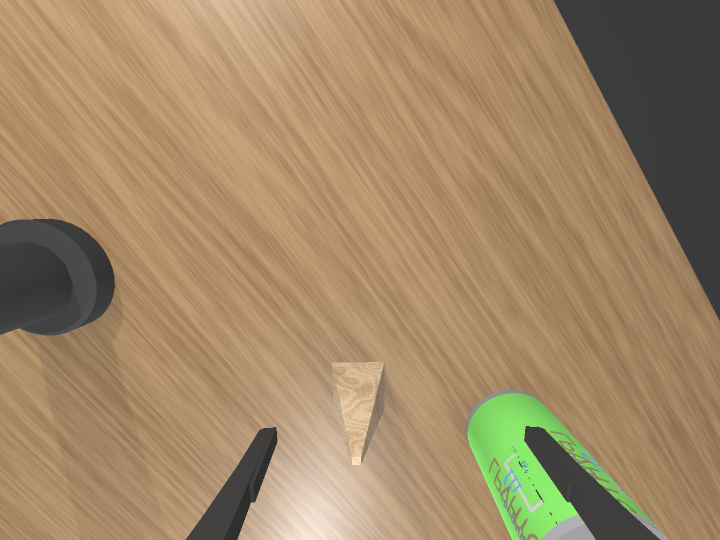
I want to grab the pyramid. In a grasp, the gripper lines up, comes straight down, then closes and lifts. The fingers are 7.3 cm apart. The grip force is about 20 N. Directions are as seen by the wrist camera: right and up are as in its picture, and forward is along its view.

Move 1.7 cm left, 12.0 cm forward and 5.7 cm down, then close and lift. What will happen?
It's held firmly, and lifts cleanly.

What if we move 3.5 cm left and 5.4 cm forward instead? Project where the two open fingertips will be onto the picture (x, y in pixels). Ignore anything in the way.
(235, 372) and (387, 370)

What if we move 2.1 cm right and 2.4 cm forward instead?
(349, 399) and (544, 397)
